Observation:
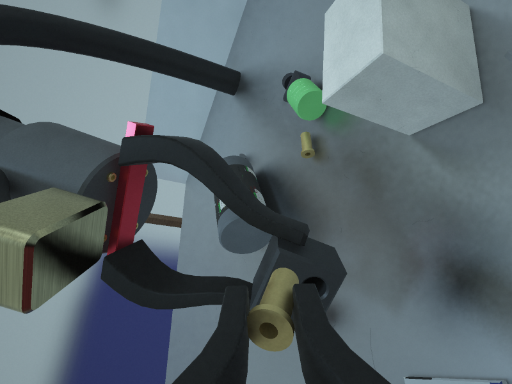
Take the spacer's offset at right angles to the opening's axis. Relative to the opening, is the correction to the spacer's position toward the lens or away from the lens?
Away from the lens
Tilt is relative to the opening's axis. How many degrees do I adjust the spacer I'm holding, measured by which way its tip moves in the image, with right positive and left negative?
-13°
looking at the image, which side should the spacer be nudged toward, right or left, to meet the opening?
right
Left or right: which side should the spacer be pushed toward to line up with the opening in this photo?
right
